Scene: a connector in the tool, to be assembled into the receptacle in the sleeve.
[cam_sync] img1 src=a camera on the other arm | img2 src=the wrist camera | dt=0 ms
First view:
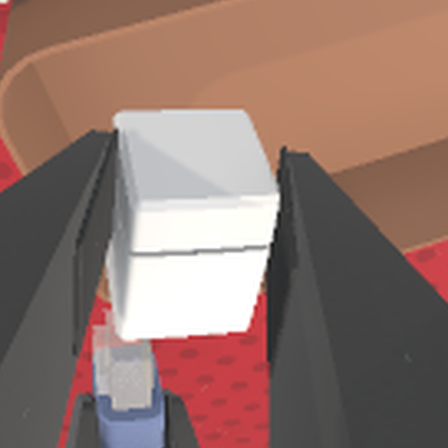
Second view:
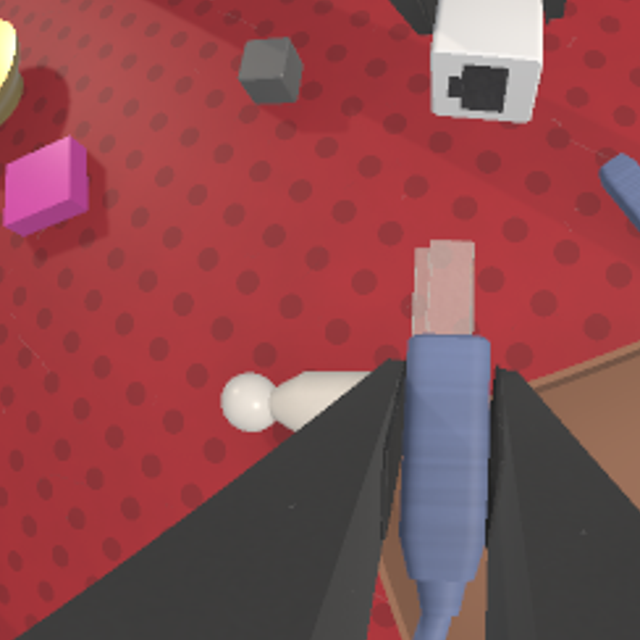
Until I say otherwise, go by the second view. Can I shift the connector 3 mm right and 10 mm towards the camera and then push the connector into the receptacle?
No. Swing the connector's rear end 3 degrees left, pivoting on its tip. Then make that move, and push it straight in.
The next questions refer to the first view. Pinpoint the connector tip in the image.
(128, 334)
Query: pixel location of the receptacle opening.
(172, 286)
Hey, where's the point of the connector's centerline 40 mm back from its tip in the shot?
(126, 446)
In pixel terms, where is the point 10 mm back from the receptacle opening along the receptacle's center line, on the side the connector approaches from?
(165, 330)
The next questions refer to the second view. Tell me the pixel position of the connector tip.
(451, 253)
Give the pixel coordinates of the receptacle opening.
(483, 89)
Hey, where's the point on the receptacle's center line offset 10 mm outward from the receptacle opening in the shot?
(479, 142)
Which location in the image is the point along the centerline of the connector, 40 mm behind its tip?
(443, 515)
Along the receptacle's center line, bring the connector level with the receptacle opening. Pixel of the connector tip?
(464, 123)
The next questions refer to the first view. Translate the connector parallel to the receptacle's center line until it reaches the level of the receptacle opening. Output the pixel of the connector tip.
(140, 233)
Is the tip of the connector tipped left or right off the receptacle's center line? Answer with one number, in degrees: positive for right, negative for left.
-3
